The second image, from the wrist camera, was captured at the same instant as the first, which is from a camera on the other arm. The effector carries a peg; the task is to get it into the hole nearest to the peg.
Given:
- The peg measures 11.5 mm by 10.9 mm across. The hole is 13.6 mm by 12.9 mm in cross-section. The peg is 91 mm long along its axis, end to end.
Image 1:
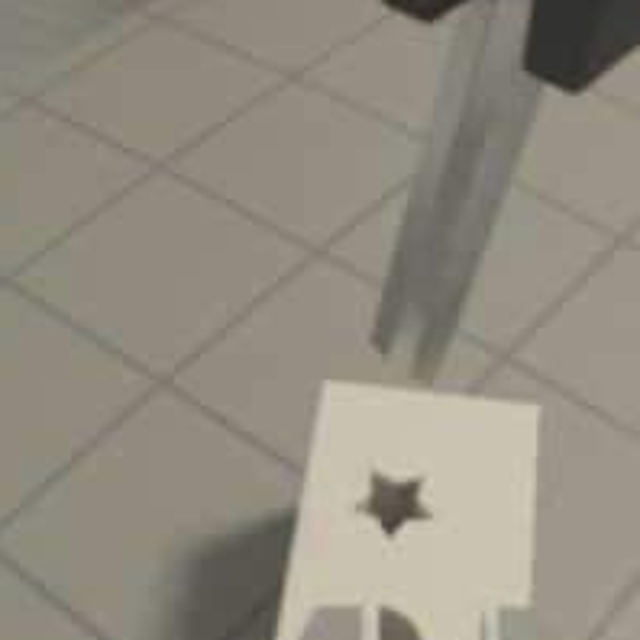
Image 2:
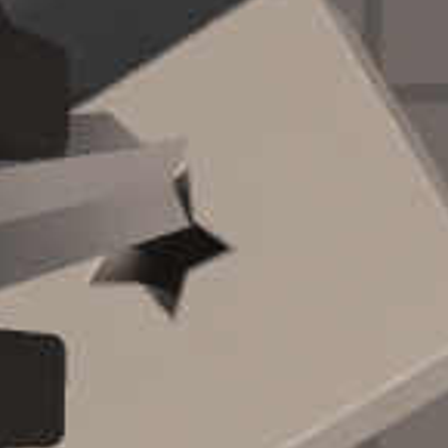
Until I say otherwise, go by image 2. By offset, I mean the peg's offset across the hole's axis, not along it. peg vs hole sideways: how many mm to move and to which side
4.1 mm, left

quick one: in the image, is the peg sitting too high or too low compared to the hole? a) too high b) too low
a

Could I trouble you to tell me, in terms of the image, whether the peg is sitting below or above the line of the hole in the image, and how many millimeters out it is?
Above, 2.3 mm

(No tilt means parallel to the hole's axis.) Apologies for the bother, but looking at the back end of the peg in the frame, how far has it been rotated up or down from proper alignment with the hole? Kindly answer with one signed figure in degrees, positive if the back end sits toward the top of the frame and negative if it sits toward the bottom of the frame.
-8°
